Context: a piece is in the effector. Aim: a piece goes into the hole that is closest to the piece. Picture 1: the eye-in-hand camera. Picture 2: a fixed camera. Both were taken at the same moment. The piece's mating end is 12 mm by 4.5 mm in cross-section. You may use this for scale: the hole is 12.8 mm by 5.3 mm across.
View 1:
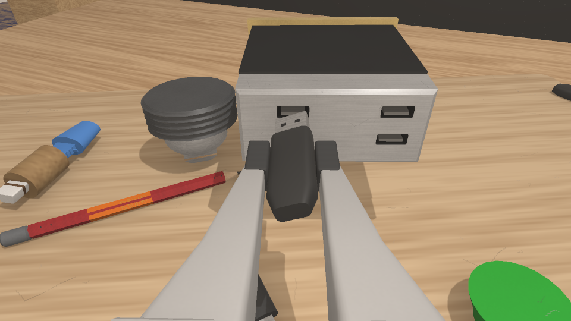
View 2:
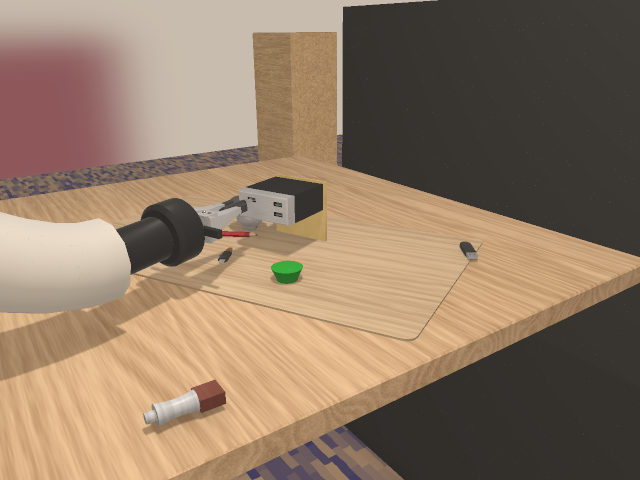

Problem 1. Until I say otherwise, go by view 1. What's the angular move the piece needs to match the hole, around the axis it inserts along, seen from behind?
19 degrees clockwise
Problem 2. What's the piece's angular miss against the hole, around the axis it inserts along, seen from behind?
19 degrees counterclockwise
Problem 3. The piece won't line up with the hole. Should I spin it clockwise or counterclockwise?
Spin it 19° clockwise.
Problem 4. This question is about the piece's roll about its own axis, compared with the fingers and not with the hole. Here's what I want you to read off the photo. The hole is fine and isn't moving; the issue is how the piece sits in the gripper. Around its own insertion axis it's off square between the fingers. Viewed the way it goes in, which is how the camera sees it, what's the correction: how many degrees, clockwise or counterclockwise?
19 degrees clockwise
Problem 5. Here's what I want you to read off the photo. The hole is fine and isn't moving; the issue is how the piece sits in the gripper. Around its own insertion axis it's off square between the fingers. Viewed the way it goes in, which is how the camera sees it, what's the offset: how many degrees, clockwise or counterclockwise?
19 degrees counterclockwise
